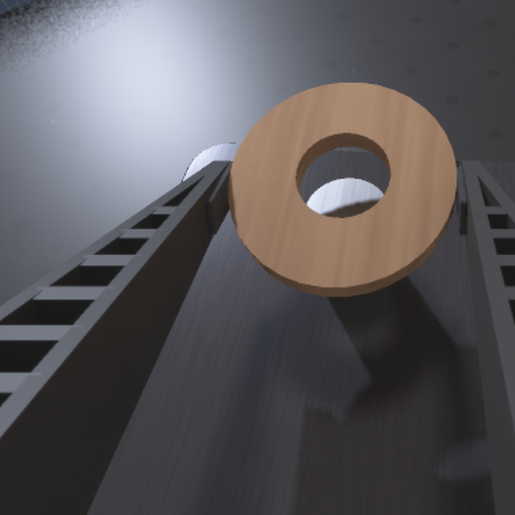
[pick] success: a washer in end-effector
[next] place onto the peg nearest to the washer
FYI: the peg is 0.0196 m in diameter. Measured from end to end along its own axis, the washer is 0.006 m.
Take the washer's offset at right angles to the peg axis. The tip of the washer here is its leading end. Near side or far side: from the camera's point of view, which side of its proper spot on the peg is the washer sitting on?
Near side
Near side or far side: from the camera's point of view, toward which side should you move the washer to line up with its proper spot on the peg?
Far side
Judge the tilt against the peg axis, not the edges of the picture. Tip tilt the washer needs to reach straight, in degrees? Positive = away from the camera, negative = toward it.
-10°
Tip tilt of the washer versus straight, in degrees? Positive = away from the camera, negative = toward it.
+10°
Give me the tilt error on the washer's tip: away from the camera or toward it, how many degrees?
Away from the camera, 10°
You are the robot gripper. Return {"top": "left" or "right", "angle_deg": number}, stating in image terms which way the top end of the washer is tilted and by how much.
{"top": "left", "angle_deg": 3}
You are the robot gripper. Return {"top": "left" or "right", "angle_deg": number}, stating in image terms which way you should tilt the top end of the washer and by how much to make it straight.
{"top": "right", "angle_deg": 3}
